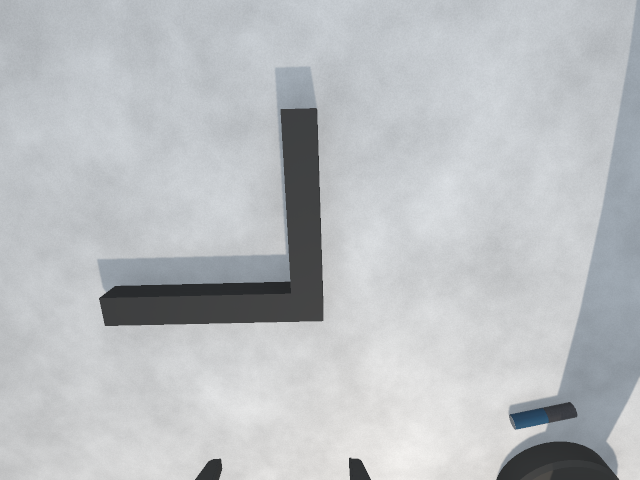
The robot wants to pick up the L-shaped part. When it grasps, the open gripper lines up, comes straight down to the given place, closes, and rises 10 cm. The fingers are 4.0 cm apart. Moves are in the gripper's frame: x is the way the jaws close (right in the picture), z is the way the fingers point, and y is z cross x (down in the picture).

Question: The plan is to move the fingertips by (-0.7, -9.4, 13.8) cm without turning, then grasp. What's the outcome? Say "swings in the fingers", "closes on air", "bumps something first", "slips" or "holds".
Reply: holds
